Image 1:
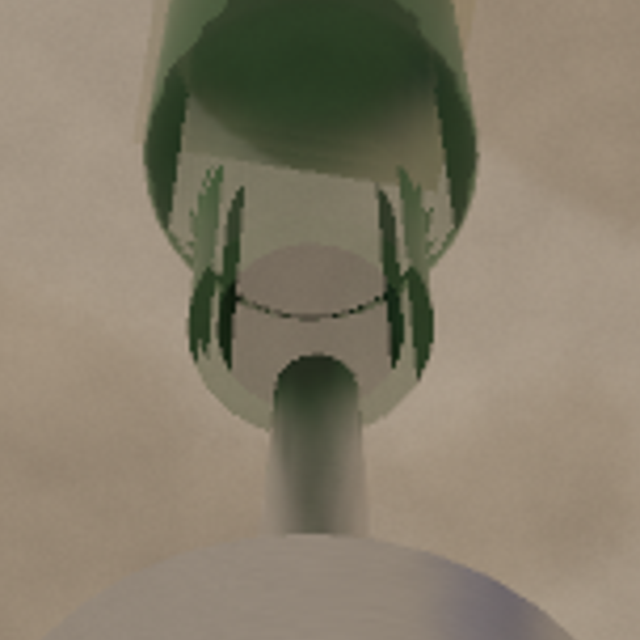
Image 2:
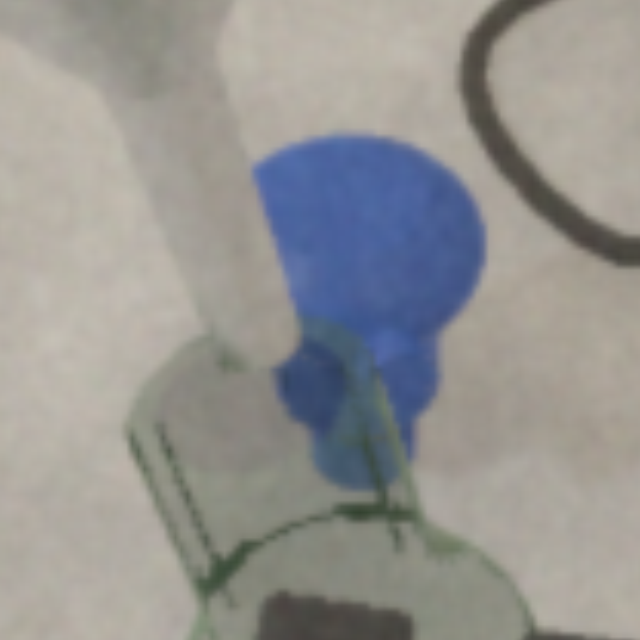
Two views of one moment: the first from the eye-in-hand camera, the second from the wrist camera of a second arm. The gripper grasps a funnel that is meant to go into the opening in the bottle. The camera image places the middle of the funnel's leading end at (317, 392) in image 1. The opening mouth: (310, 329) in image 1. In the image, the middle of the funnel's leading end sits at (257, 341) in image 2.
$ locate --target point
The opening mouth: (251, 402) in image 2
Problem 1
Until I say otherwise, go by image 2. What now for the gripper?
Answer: It's lined up and straight, so push it straight in.
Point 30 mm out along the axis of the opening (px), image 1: (310, 532)
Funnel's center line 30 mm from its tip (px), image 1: (313, 614)
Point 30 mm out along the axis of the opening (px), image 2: (140, 101)
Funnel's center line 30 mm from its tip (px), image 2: (142, 26)
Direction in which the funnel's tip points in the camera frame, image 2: [0.22, 0.85, 0.49]
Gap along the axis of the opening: 6.5 mm
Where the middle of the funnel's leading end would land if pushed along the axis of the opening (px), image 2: (279, 400)
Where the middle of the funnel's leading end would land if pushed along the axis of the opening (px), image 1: (316, 353)
